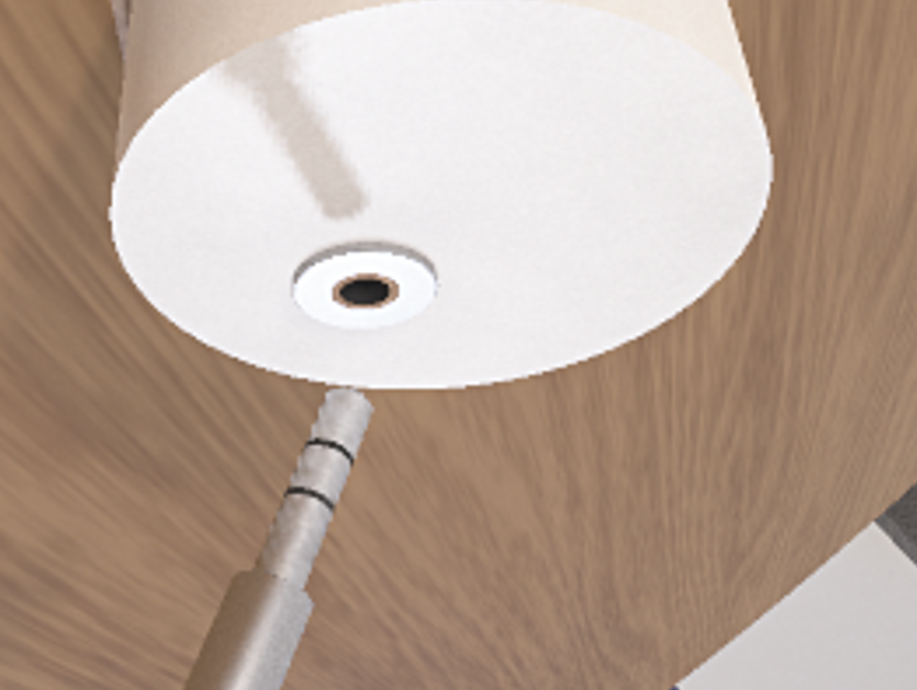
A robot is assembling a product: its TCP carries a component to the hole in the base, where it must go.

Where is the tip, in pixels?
(351, 398)

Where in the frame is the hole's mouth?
(365, 292)

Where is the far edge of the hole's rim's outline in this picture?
(365, 305)

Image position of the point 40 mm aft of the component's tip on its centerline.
(242, 664)

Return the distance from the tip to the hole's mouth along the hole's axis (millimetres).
17.0 mm

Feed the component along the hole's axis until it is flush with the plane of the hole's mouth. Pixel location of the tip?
(347, 289)

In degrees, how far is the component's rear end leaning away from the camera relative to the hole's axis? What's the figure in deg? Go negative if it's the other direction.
-7

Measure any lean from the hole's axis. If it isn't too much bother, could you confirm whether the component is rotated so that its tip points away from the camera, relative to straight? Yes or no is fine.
Yes

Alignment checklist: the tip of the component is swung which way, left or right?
right

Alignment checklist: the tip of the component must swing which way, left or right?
left

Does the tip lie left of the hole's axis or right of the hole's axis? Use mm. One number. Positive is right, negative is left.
-2.4

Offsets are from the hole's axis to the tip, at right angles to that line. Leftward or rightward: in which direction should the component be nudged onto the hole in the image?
Rightward
